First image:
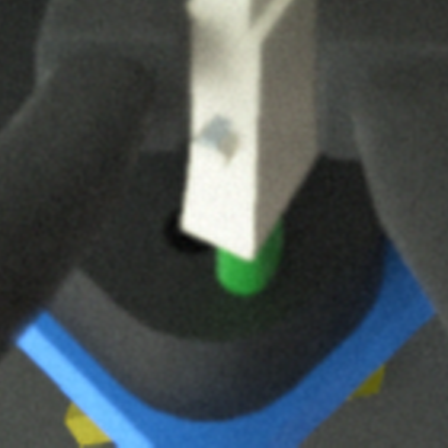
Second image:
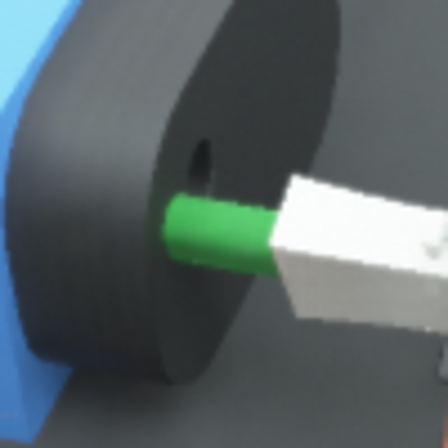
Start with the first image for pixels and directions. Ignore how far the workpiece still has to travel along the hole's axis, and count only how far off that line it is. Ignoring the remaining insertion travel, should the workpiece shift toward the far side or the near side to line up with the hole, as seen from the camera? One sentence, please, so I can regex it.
It should shift toward the far side.
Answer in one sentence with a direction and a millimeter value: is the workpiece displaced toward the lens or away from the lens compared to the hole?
It is displaced 4.4 mm toward the lens.
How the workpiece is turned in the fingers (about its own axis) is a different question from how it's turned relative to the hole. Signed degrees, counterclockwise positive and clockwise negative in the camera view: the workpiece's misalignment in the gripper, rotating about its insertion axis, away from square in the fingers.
-26°
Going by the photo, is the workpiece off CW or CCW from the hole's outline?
It's off 17° CCW.
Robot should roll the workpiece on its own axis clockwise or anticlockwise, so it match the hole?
clockwise
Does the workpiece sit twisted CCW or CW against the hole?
It sits twisted 17° CCW.
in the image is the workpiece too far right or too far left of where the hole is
too far right
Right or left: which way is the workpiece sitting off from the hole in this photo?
right
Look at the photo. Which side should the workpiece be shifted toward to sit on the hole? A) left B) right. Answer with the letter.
A
